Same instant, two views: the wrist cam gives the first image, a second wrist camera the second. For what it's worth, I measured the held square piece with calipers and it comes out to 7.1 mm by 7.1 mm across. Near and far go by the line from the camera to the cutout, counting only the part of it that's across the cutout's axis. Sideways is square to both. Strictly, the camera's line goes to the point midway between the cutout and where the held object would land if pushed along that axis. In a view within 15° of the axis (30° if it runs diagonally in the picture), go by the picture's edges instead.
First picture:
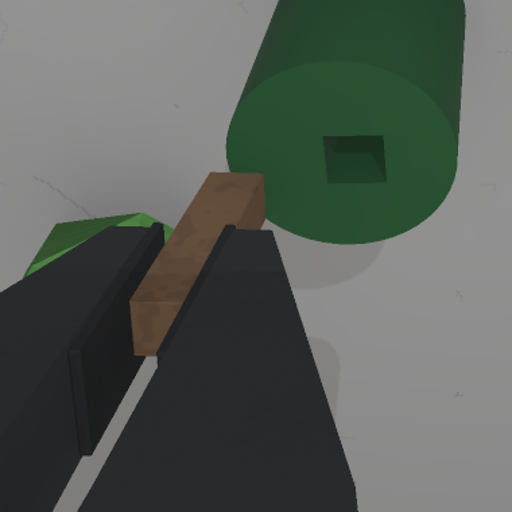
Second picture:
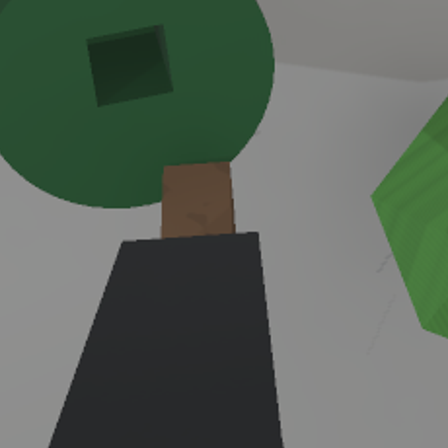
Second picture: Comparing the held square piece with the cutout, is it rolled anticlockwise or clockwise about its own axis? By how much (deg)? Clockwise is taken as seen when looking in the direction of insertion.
2° clockwise
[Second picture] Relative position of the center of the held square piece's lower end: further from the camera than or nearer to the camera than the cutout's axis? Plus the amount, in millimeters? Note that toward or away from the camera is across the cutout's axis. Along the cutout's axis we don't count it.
17 mm further
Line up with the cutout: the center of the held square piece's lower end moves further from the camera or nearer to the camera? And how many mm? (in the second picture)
17 mm nearer
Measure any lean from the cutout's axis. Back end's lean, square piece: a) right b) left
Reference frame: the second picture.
b
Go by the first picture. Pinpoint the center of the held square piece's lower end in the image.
[238, 195]
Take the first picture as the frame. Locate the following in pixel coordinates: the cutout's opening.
[355, 159]
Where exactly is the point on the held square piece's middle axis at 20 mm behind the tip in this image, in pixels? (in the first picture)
[194, 275]
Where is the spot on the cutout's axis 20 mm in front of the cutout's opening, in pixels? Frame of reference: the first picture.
[335, 258]
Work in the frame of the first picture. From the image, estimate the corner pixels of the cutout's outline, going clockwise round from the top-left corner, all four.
[322, 136], [383, 135], [386, 182], [327, 183]
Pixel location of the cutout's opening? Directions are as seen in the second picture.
[130, 65]
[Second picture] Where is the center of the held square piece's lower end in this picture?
[199, 190]
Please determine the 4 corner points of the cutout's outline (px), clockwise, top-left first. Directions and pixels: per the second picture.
[86, 38], [163, 23], [173, 91], [97, 107]
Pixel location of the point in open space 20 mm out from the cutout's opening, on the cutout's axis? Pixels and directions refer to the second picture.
[157, 169]
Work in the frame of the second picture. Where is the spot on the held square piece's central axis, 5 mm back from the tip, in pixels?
[199, 219]
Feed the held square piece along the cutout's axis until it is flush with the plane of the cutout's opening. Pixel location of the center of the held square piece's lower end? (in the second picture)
[198, 186]
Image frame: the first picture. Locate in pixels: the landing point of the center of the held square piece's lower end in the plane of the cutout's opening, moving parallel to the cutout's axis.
[239, 191]
